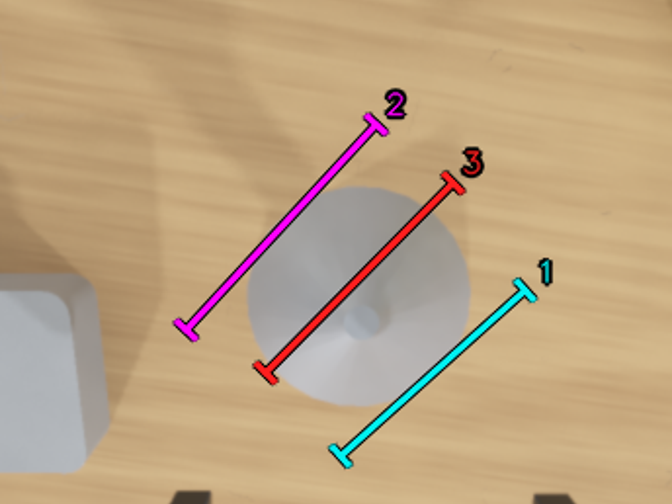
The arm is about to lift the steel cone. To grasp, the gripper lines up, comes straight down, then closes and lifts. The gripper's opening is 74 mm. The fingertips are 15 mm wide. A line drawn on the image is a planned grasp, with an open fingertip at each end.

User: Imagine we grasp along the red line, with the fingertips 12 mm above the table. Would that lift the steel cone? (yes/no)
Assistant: no
